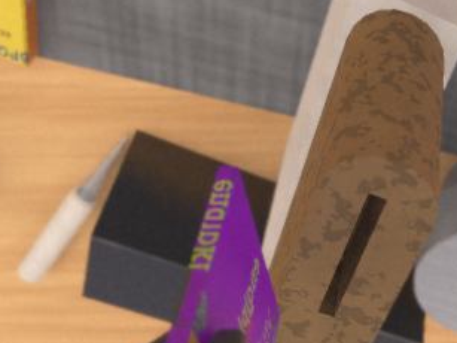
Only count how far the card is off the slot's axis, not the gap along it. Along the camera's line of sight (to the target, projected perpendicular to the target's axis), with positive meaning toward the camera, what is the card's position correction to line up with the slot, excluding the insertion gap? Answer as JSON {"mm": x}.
{"mm": -7.0}
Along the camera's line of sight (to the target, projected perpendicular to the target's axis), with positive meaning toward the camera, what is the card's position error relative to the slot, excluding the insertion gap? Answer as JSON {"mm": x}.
{"mm": 7.0}
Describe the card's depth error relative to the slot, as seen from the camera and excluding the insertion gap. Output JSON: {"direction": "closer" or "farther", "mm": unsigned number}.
{"direction": "closer", "mm": 7.0}
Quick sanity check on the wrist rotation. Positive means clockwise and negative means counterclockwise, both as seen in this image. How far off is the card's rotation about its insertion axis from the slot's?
-25°
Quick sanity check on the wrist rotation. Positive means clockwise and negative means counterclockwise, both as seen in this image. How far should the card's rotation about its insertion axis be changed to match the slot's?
25°
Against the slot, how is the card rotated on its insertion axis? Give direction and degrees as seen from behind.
Anticlockwise 25°
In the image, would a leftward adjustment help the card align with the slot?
No
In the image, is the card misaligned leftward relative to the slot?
Yes
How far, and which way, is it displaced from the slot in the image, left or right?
12.8 mm left
